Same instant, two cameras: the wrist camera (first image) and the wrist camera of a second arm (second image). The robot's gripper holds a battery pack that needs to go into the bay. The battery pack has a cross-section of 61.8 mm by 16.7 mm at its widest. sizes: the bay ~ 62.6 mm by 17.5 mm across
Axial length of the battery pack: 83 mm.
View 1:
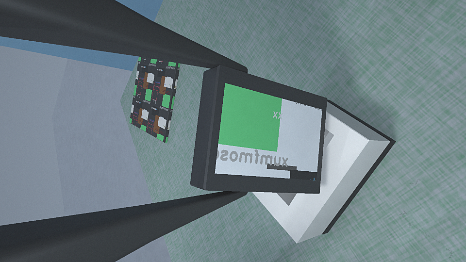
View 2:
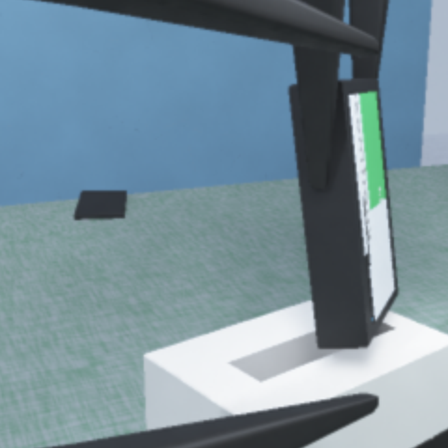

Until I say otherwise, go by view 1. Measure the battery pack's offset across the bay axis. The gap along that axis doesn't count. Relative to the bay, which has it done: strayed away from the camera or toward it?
toward
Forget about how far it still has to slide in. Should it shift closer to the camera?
No
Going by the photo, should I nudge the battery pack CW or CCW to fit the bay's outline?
Nudge it 33.2° CW.
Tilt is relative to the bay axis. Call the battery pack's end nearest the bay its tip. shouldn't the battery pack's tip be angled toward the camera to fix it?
no
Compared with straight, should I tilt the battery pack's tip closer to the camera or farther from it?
Farther from the camera.
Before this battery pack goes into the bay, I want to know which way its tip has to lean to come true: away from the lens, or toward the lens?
Away from the lens
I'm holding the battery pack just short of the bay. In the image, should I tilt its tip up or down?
Up
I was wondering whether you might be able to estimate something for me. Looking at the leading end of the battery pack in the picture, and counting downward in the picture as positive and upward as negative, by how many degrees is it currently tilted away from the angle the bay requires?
+6.2°
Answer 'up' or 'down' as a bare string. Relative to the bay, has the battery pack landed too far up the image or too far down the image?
up
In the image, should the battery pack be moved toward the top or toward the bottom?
Bottom
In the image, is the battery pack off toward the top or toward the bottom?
Top
